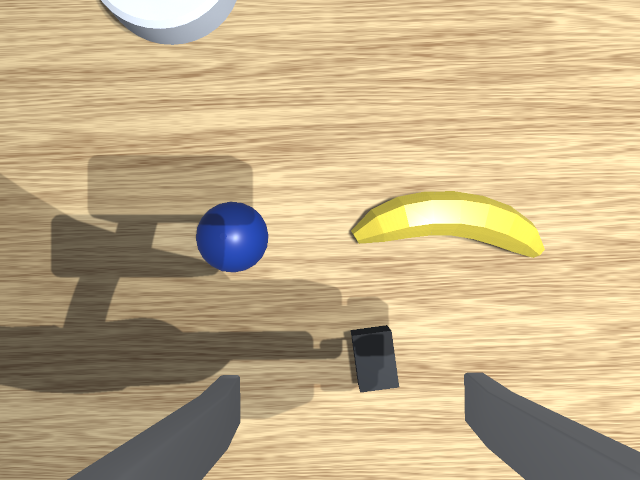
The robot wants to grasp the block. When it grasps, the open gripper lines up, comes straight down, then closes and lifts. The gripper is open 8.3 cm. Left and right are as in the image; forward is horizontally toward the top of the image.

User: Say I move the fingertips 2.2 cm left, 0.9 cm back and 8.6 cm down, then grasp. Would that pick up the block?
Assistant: No
